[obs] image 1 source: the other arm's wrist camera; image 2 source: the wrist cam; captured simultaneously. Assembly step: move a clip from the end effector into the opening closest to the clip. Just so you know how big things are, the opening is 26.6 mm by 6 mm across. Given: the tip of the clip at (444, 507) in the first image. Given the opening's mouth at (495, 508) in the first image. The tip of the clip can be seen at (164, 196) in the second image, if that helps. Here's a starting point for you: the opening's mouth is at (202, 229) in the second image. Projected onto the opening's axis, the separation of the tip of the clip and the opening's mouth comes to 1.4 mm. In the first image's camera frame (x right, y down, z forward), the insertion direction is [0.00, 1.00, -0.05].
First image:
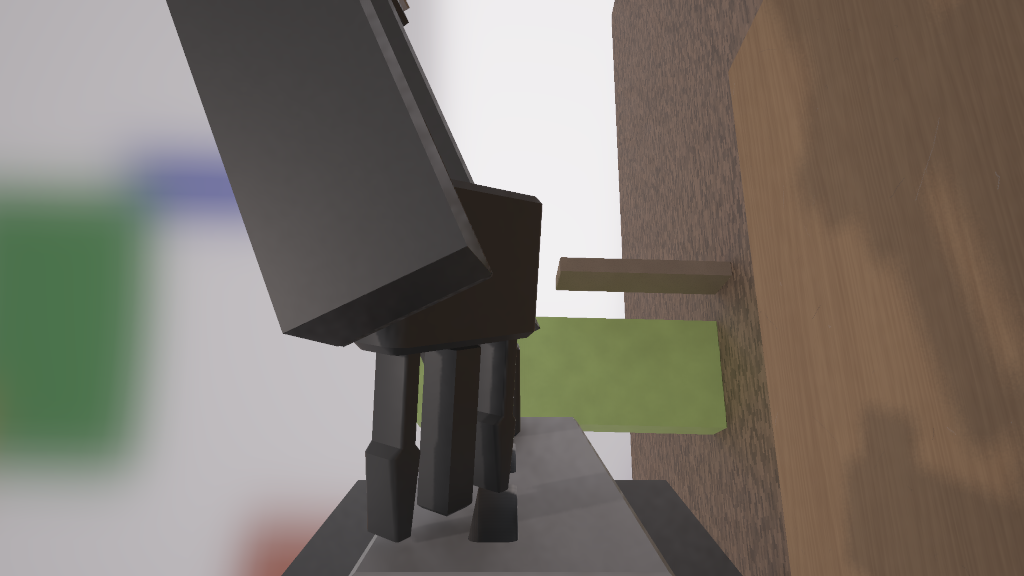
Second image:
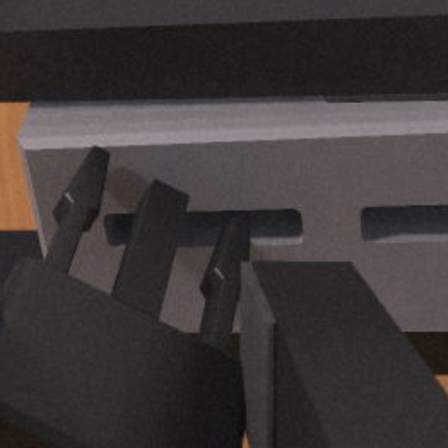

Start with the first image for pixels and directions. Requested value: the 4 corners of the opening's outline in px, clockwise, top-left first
(479, 484), (516, 484), (518, 542), (467, 542)
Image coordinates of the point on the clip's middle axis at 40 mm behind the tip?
(461, 201)
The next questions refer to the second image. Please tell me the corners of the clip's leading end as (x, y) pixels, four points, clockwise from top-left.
(93, 144), (252, 224), (234, 247), (78, 169)
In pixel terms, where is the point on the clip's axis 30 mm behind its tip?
(112, 383)
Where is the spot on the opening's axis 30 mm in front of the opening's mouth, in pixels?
(184, 407)
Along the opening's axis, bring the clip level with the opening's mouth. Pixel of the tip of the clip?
(165, 190)
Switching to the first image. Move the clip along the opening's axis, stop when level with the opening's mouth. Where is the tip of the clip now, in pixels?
(444, 518)
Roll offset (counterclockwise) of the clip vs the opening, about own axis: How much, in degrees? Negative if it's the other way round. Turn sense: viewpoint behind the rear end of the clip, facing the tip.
-33.2
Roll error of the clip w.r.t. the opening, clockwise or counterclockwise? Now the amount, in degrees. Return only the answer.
Clockwise, 33.2°
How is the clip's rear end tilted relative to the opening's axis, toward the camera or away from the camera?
Toward
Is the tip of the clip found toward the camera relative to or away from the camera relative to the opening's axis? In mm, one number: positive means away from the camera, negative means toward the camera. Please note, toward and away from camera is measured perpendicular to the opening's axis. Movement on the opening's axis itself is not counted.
-4
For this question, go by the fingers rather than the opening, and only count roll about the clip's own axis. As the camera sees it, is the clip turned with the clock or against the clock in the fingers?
with
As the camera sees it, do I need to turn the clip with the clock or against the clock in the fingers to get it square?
against
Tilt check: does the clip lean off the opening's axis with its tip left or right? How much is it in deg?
Left, 3.1°
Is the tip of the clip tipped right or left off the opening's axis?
Left
